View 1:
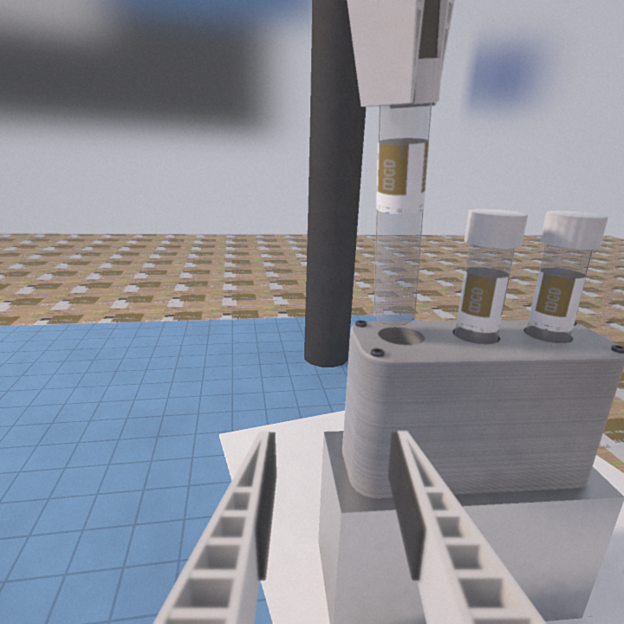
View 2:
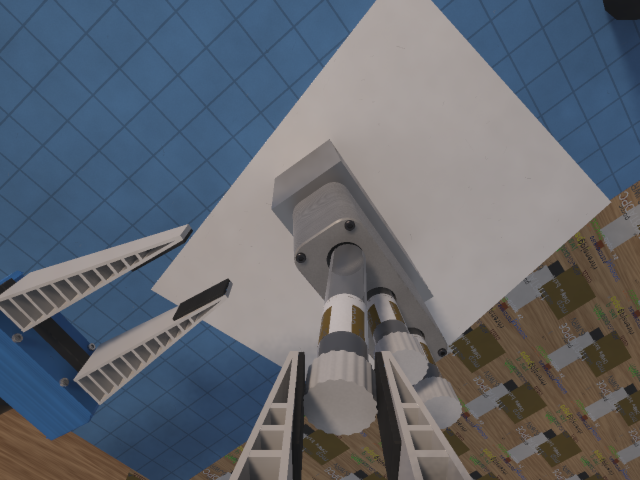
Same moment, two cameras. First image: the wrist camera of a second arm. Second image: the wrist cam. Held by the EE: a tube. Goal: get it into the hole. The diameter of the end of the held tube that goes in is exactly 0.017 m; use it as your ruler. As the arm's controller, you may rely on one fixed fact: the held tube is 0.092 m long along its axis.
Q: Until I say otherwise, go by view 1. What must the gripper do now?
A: Tilt the tube's tail end 3° to the right and 9° further from the camera, pivoting on its tip. Shift the tube 3.7 mm to the right and 1.3 mm nearer to the camera. Then guide it straight in.
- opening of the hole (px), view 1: [401, 335]
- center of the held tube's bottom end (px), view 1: [394, 316]
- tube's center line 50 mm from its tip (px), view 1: [400, 195]
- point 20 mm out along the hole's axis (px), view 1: [406, 289]
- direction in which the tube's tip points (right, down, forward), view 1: [0.04, 0.88, 0.47]
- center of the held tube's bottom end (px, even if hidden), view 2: [348, 259]
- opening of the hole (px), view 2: [345, 259]
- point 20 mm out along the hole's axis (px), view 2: [351, 278]
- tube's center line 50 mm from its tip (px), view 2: [344, 319]
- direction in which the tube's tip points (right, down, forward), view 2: [0.09, -0.41, 0.91]
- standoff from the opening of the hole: 7.6 mm
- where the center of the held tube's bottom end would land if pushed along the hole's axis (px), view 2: [346, 252]
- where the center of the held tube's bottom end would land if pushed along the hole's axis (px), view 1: [392, 333]
